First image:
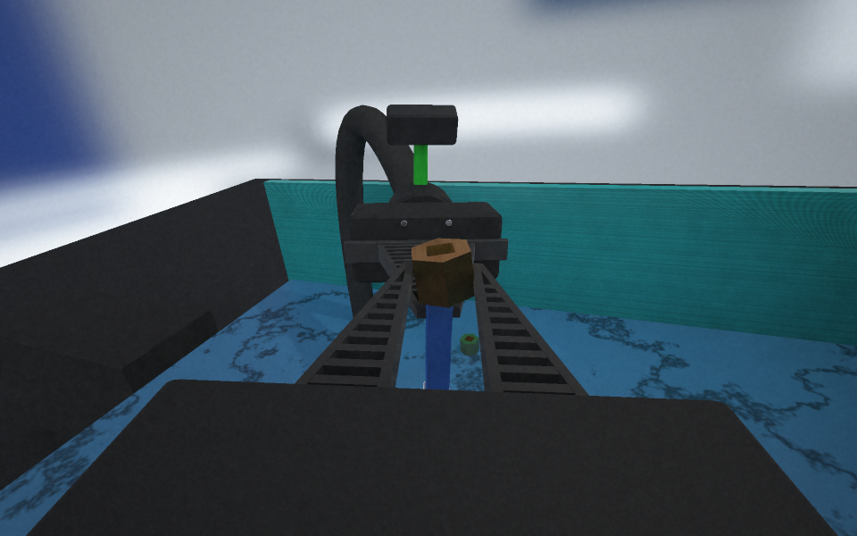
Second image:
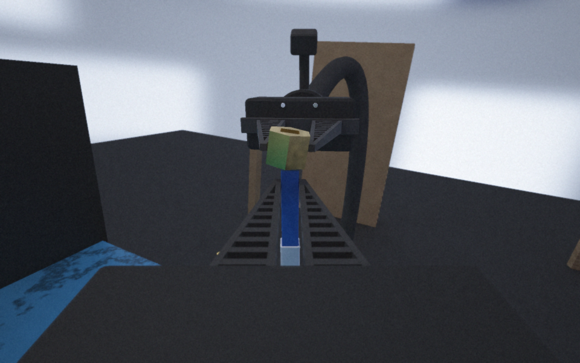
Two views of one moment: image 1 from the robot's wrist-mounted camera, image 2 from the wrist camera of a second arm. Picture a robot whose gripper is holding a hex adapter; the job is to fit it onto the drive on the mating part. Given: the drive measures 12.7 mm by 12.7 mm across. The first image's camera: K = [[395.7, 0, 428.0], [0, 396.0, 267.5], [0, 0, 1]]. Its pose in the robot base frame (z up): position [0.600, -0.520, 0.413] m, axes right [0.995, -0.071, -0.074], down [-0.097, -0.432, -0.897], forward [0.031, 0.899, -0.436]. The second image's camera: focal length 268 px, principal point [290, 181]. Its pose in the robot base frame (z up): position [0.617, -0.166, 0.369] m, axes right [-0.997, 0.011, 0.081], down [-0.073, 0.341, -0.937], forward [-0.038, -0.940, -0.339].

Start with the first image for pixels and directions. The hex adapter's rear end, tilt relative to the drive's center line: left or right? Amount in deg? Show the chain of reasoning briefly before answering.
Leading end at [445, 292]
20 mm back along its center line: [441, 255]
If it were straight, that would be at [447, 255]
The difference has a component of 6.2 px left
At about 2.12 px/mm, that's 6.2 / 2.12 = 2.9 mm
Its rear end leans asin(2.9 / 20) = 8° that way, so its leading end points right
Answer: 8° left
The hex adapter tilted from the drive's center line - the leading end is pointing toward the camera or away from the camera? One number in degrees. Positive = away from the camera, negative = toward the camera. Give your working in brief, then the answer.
Leading end at [445, 292]
20 mm back along its center line: [441, 255]
If it were straight, that would be at [447, 255]
The difference has a component of 0.4 px away from the camera
At about 0.87 px/mm, that's 0.4 / 0.87 = 0.5 mm
Its rear end leans asin(0.5 / 20) = 1° that way, so its leading end points toward the camera
Answer: -1
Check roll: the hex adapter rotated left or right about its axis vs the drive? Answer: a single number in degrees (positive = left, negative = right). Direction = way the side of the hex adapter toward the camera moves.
1
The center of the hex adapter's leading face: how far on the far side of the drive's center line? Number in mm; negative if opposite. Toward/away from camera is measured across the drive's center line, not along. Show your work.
The first image: leading end at [445, 292], drive at [439, 297]
The second image: leading end at [285, 163], drive at [289, 168]
Let g be the gap along the axis, d the offset away from the first image's camera, and s the offset to the right in the first image
s ≈ 3.3 mm
In the first image it looks 2.3 mm out along the axis: 0.86 g + 0.5 d = 2.3
In the second image it looks 3.5 mm out along the axis: 0.96 g - 0.29 d + 0.03 s = 3.5
Solving: g = 3.2 mm, d = -1.0 mm
Answer: -1.0
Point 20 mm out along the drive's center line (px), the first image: [440, 260]
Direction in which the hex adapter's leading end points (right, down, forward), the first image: [0.14, 0.90, 0.41]
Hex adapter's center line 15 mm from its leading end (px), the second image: [288, 142]
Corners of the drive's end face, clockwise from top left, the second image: [281, 165], [298, 165], [299, 170], [280, 170]
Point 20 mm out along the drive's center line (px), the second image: [289, 140]
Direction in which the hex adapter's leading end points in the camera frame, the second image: [-0.14, 0.92, 0.36]
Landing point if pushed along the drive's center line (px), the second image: [285, 167]
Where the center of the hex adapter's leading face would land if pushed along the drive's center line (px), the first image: [445, 298]
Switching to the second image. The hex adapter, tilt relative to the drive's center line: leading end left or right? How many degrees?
8° left
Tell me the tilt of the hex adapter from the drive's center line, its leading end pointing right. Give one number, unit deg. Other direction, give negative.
-8
